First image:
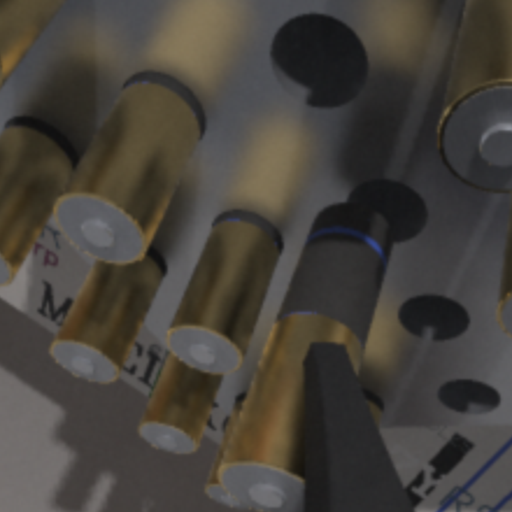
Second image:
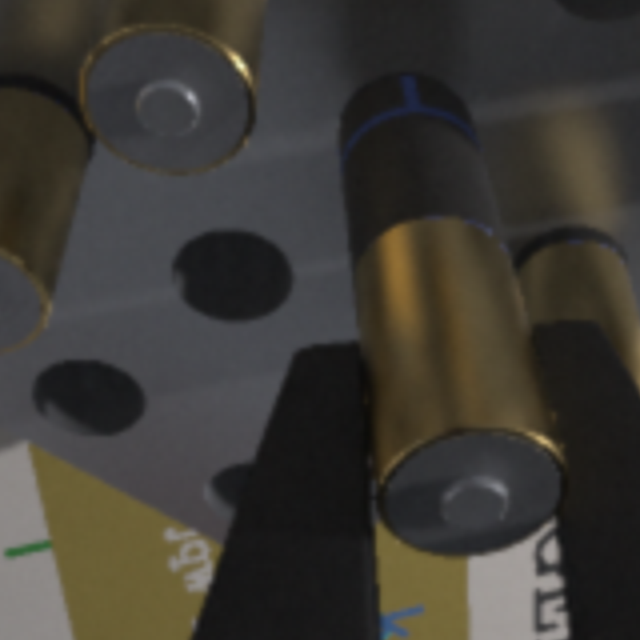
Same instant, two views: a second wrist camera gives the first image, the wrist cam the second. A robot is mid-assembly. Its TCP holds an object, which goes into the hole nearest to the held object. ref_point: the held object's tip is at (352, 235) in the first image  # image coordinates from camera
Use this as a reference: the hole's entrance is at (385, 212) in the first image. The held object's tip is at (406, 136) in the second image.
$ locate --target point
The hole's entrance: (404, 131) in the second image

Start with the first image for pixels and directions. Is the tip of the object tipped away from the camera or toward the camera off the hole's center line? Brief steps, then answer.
If it were straight, the object would be seen about 46° from end-on
It's seen about 42° from end-on
Its rear end leans 46 - 42 = 4° toward the camera, so its tip points away from the camera
=> Away
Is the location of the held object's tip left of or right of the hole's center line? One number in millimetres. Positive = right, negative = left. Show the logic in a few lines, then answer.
Tip at (352, 235), hole at (385, 212)
Gap along the axis ≈ 10.4 mm
Pushed straight in, it lands at (361, 203)
Its miss has a component of 25.9 px left
Scale that way ≈ 4.41 px/mm
Offset = 25.9 / 4.41 = 5.9 mm
=> -5.9
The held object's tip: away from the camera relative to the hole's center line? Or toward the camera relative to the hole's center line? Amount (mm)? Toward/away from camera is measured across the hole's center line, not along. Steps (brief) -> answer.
The first image: tip at (352, 235), hole at (385, 212)
The second image: tip at (406, 136), hole at (404, 131)
Let g be the gap along the axis, d the offset away from the first image's camera, and s the offset to the right in the first image
s ≈ -5.9 mm
In the first image it looks 6.3 mm out along the axis: 0.69 g + 0.72 d + 0.02 s = 6.3
In the second image it looks 0.1 mm across the axis (right is positive): -0.99 d + 0.15 s = 0.1
Solving: g = 10.3 mm, d = -1.0 mm
=> Toward, 1.0 mm
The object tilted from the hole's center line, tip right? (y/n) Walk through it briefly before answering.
Tip at (352, 235)
50 mm back along its center line: (292, 419)
If it were straight, that would be at (298, 430)
The difference has a component of 7.9 px left
At about 5.52 px/mm, that's 7.9 / 5.52 = 1.4 mm
Its rear end leans asin(1.4 / 50) = 2° that way, so its tip points right
=> Yes
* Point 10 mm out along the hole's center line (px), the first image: (377, 244)
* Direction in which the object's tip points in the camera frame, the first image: [0.26, -0.79, 0.55]
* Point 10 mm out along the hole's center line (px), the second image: (407, 171)
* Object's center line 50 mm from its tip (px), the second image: (453, 389)
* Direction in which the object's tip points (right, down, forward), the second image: [-0.11, -0.66, 0.74]
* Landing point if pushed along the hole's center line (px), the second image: (402, 95)
